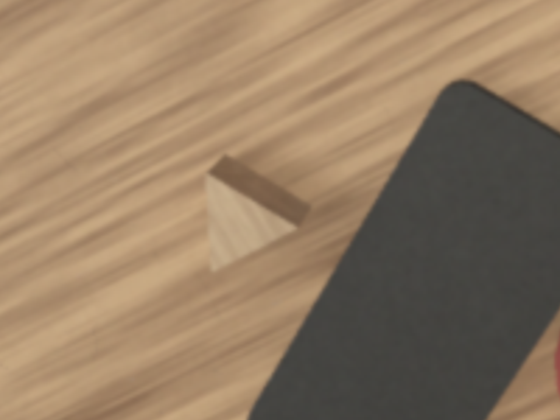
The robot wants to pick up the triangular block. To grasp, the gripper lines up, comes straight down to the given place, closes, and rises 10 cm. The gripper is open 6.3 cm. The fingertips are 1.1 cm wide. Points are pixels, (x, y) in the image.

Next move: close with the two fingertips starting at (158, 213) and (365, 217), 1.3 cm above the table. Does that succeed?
Yes.
